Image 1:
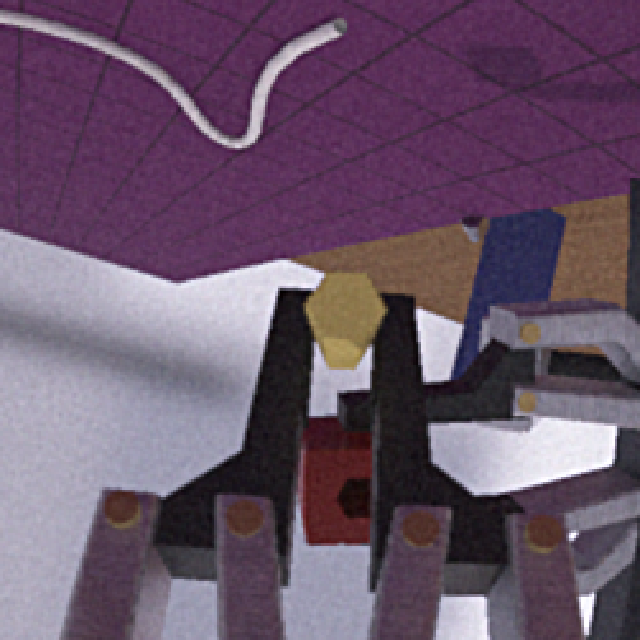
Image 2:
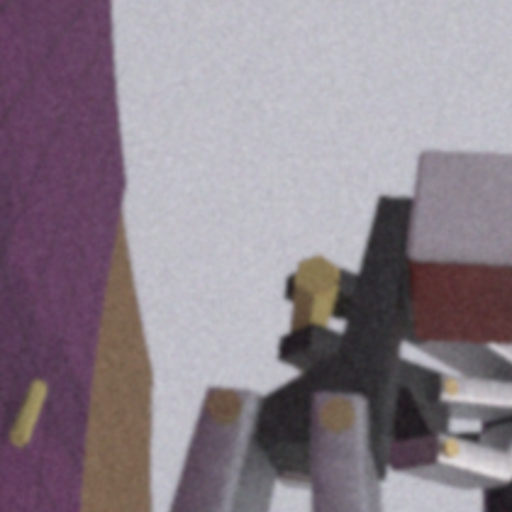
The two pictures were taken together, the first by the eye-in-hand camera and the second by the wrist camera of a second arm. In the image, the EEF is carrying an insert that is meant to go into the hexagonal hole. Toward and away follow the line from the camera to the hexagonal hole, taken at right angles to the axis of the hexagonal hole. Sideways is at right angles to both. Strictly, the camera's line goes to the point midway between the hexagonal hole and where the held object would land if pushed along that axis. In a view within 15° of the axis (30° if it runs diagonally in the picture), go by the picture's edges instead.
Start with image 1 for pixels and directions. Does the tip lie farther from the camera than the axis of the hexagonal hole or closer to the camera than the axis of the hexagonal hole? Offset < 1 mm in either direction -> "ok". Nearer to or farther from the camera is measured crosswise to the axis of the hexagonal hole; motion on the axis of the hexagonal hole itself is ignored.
closer
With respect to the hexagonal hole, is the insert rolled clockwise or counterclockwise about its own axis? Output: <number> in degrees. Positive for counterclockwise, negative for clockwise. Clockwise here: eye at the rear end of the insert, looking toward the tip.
-4.5
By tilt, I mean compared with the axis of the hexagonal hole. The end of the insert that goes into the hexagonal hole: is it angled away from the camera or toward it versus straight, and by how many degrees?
Away from the camera, 17.1°
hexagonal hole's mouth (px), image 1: (359, 498)
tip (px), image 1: (343, 347)
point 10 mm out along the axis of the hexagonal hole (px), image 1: (367, 518)
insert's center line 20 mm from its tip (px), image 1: (343, 334)
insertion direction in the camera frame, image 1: [-0.12, -0.21, 0.97]
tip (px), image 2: (317, 274)
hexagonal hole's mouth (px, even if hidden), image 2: (475, 292)
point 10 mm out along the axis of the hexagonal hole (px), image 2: (473, 319)
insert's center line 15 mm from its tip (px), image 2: (311, 305)
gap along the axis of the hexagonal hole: 1.9 mm
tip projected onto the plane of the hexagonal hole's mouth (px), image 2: (316, 269)
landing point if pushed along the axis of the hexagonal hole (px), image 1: (341, 345)
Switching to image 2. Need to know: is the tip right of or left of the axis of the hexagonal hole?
left
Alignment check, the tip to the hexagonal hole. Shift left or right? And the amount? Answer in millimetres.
29.3 mm right
